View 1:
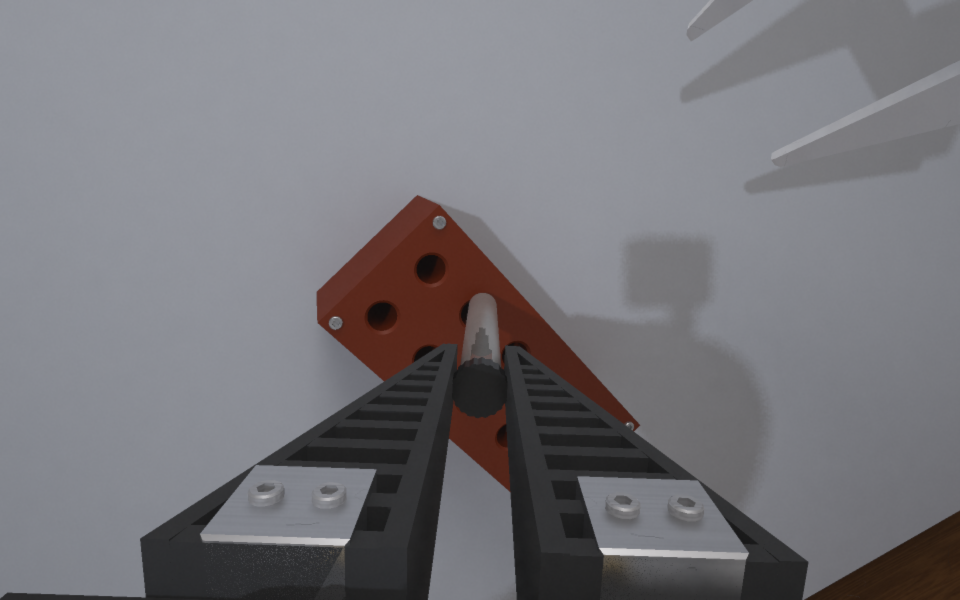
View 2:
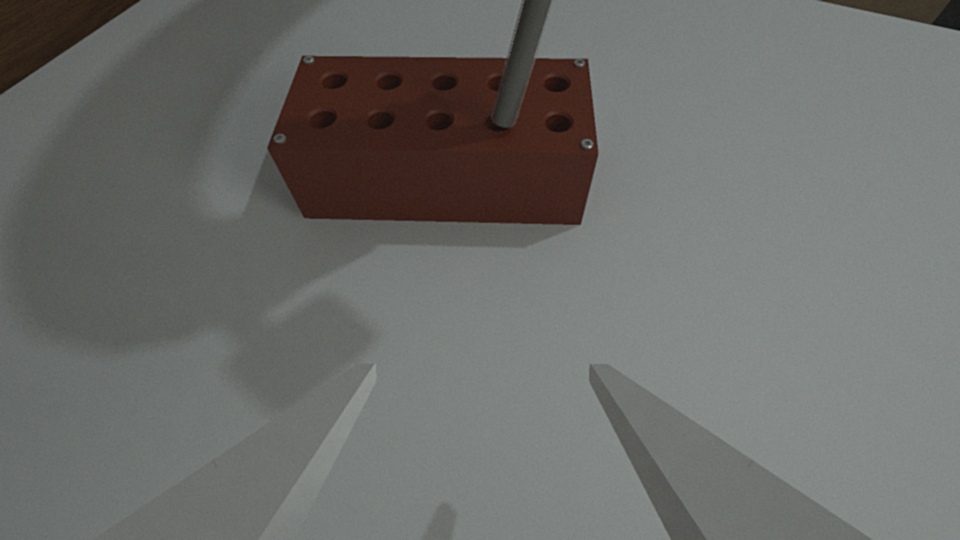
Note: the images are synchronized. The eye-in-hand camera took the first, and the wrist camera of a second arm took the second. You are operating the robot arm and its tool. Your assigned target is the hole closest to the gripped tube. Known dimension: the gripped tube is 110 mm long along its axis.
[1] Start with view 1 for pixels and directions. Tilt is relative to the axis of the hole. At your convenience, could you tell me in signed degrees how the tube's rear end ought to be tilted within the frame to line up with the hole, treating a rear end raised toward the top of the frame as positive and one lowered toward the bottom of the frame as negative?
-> -3°

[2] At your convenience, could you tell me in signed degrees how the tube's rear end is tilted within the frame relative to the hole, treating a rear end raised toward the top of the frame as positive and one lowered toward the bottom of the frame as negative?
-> +3°

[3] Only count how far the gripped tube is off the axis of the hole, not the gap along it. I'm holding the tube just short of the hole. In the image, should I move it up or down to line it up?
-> down

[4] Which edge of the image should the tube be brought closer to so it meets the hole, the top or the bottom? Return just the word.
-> bottom

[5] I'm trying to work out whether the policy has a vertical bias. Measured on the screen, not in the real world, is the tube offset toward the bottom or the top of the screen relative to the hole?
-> Top

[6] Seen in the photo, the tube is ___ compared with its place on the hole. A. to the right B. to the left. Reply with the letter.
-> A

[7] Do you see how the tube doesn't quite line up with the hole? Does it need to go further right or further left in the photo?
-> It needs to go further left.

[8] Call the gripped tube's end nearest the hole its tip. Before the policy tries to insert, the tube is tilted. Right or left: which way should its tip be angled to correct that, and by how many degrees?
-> Left, 17 degrees

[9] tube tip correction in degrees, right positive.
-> -17

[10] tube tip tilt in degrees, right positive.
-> 17
